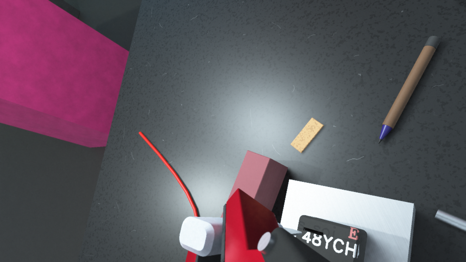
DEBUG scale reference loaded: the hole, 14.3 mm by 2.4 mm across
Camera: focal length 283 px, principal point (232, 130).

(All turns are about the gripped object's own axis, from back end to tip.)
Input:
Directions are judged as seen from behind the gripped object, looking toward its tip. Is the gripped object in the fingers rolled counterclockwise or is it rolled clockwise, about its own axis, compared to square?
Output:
Counterclockwise
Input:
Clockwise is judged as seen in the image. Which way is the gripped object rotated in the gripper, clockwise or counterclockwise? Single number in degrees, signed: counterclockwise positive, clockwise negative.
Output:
+31.6
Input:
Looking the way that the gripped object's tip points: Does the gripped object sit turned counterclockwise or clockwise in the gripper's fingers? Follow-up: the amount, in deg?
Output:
31.6° counterclockwise
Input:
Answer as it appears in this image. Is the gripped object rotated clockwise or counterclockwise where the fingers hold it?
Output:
Counterclockwise
